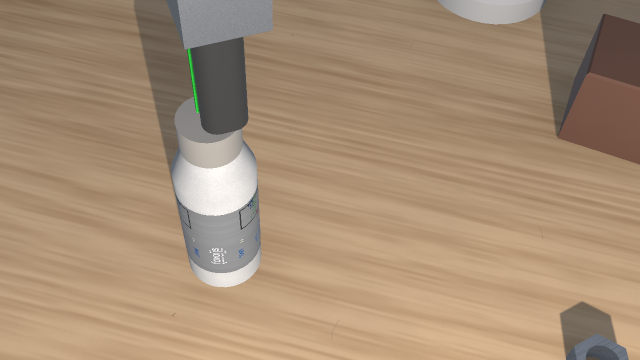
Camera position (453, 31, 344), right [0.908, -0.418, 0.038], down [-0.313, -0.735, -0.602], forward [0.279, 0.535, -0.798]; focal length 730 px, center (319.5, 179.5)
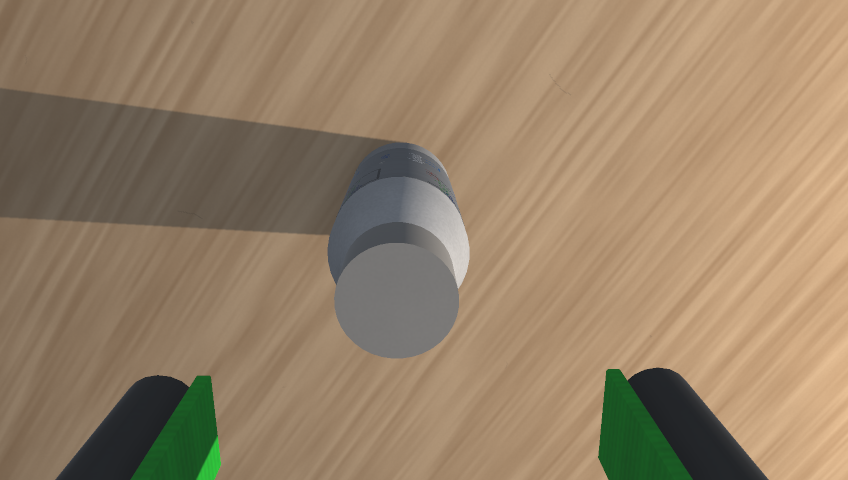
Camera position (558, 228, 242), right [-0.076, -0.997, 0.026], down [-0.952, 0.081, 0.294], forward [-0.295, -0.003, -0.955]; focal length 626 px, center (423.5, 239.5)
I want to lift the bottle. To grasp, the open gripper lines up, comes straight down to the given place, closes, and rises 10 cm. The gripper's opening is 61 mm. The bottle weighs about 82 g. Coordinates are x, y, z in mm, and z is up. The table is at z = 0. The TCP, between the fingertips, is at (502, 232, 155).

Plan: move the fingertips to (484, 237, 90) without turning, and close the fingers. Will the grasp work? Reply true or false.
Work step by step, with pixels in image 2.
Open fingertips: (284, 341) and (512, 337)
Their height above the table: 90 mm
Way in: clear.
The fingers overlap it by 22 mm from their tips.
They meet a corner or a slope.
That's too steep for friction to hold.
Answer: false

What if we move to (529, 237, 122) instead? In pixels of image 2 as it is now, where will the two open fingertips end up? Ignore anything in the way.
(220, 206) and (532, 203)

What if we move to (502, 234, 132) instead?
(242, 352) and (556, 348)

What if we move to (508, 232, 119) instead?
(262, 298) and (550, 294)

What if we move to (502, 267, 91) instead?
(155, 288) and (395, 285)

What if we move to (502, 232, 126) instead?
(258, 338) and (559, 334)
